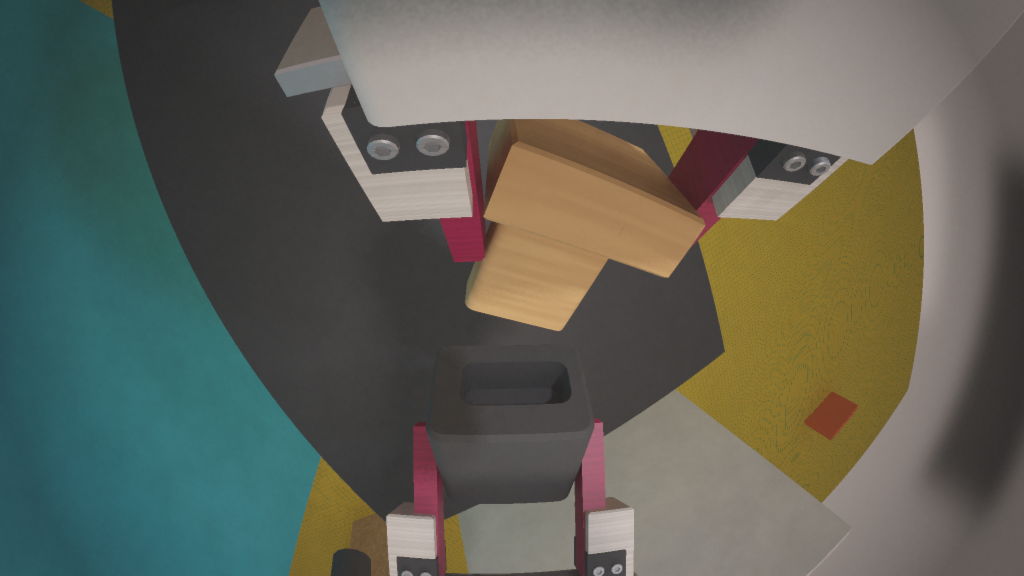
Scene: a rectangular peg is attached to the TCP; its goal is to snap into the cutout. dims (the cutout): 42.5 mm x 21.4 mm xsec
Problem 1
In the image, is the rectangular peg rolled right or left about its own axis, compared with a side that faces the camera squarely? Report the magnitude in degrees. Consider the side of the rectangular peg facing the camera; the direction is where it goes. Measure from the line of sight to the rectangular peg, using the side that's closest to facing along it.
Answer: Right, 20.3°

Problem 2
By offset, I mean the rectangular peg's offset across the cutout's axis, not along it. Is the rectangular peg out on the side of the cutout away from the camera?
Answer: Yes

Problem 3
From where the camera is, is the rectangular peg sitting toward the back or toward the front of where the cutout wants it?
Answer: back

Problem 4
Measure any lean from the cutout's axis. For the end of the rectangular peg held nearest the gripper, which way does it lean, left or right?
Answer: right

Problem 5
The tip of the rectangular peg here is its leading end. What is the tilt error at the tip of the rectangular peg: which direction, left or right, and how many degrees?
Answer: Left, 19.7°

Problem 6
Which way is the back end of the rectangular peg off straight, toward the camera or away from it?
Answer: Toward the camera, by 1.9°.

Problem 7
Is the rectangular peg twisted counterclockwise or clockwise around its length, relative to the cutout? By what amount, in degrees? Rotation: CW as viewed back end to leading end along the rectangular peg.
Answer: 0.0°

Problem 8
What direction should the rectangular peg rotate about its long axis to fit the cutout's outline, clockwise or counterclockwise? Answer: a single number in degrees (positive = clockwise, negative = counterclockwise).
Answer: 0.0

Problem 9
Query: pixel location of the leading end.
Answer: (515, 304)

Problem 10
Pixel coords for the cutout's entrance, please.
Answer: (515, 382)

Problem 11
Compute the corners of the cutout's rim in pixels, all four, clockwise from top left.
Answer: (462, 362), (565, 360), (573, 402), (459, 405)

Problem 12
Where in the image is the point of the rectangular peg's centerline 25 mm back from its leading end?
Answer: (542, 252)

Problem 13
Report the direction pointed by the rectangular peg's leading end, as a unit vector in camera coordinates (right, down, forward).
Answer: [-0.36, 0.72, 0.60]

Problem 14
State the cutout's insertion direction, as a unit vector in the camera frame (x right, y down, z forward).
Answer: [-0.02, 0.80, 0.61]

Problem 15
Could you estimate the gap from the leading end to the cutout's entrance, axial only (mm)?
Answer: 27 mm

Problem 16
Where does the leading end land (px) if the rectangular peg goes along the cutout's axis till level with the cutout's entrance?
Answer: (513, 353)
